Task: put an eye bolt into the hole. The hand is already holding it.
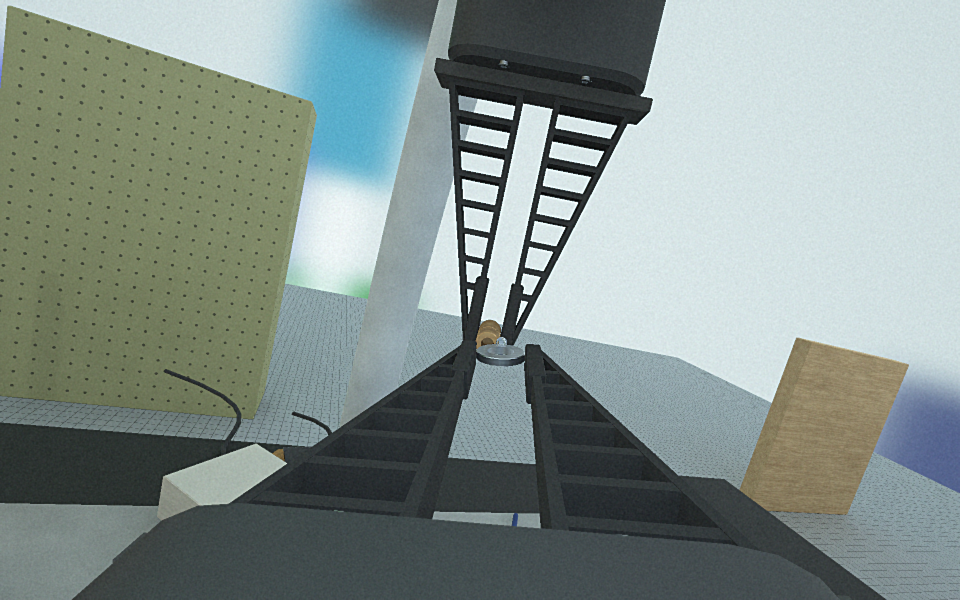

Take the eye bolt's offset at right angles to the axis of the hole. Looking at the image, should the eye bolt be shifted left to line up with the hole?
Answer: Yes

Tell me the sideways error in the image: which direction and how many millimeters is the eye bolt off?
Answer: Right, 6.1 mm

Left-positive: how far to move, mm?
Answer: 6.1 mm

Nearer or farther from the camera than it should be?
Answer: nearer
